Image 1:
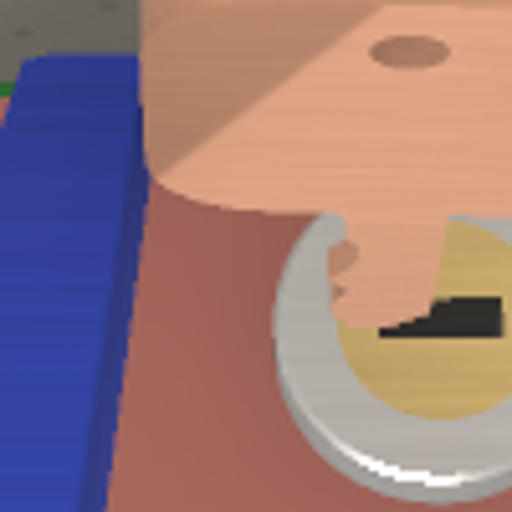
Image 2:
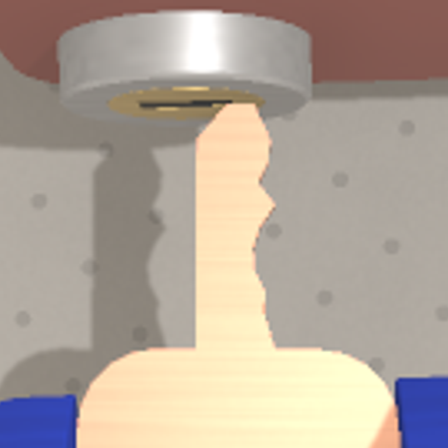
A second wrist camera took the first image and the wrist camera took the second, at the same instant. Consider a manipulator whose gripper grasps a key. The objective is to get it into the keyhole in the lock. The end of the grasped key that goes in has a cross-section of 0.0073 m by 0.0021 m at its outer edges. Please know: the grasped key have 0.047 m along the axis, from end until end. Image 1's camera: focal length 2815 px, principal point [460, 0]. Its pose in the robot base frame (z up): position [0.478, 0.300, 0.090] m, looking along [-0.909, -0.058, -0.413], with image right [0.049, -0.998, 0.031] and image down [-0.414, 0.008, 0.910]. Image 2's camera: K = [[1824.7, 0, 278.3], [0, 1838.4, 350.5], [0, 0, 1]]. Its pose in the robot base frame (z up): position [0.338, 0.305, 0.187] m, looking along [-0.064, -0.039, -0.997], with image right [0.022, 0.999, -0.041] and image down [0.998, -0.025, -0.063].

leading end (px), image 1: [368, 312]
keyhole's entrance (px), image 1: [441, 318]
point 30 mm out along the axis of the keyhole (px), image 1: [465, 144]
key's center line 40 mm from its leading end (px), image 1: [407, 42]
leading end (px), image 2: [241, 105]
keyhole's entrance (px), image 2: [186, 103]
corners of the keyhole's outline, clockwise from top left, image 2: [137, 102], [231, 99], [233, 105], [141, 108]
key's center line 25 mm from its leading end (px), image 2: [238, 403]
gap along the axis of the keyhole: 0 mm
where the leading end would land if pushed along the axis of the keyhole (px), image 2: [240, 103]
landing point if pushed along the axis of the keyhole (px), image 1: [368, 313]
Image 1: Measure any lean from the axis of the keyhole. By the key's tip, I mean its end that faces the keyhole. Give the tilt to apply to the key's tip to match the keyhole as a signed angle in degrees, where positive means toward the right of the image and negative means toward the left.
+2°
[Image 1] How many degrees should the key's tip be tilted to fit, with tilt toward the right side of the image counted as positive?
2°
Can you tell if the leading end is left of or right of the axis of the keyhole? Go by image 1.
left
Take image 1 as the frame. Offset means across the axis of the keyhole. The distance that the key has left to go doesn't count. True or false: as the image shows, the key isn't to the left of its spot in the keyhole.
False
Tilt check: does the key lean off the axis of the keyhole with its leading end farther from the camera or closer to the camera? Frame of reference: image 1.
closer
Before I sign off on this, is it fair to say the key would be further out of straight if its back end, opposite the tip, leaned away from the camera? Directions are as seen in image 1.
Yes
